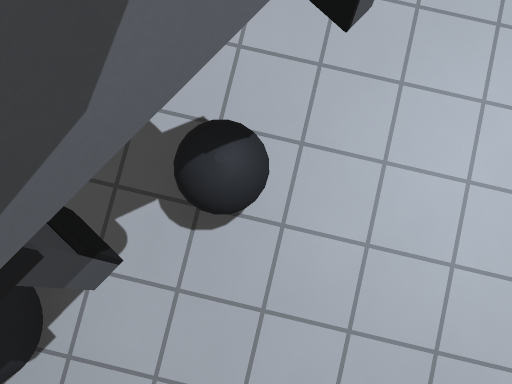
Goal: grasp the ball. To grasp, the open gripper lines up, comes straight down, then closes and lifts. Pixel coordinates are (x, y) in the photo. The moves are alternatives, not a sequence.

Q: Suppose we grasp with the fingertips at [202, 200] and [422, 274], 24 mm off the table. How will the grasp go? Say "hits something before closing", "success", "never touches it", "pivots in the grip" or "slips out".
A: hits something before closing

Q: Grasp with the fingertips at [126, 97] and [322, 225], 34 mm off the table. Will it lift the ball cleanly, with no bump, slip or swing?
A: No.

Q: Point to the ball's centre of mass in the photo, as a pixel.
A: [221, 167]

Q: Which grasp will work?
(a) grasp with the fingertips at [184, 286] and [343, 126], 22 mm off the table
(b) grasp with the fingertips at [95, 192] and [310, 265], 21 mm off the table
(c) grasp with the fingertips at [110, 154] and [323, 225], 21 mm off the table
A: (c)

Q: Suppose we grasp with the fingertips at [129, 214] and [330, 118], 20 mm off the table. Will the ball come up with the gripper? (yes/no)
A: yes

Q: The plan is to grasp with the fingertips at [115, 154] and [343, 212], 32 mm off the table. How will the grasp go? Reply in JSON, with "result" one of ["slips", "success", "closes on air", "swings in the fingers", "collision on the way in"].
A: {"result": "slips"}
